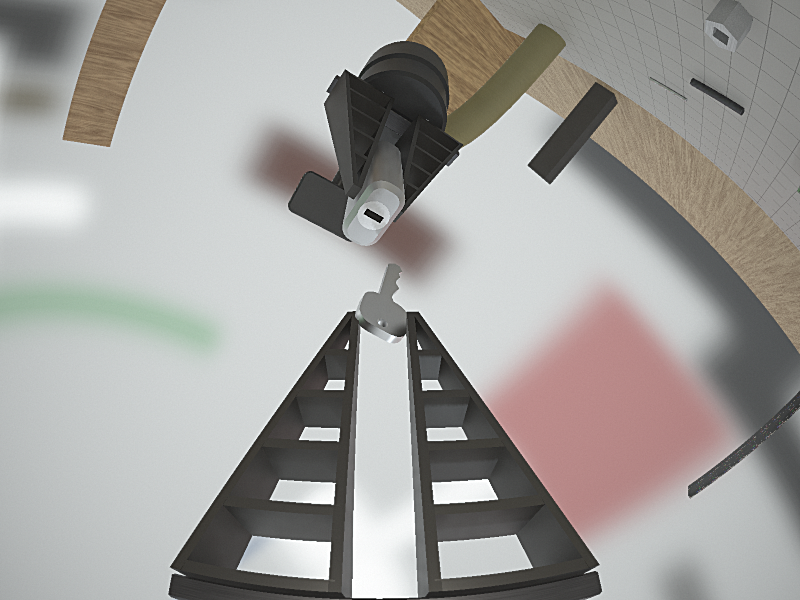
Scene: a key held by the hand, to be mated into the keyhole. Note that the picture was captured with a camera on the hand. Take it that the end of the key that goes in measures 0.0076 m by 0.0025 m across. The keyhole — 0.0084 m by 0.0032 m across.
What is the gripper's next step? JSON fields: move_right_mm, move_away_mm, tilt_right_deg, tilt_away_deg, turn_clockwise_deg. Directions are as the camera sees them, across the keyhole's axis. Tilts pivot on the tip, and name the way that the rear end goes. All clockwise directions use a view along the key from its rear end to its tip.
{"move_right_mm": -9.6, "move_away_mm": -21.0, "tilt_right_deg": 8, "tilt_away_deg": 6, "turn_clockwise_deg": 3}
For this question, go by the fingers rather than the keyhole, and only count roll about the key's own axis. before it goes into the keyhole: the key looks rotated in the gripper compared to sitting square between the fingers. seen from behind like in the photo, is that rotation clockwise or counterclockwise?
clockwise
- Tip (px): [395, 266]
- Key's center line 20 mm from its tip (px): [389, 290]
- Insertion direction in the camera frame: [-0.03, -0.64, 0.77]
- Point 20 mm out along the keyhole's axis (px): [372, 239]
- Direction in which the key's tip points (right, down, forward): [0.12, -0.54, 0.83]
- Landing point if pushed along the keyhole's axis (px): [395, 257]
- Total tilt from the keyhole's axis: 10°
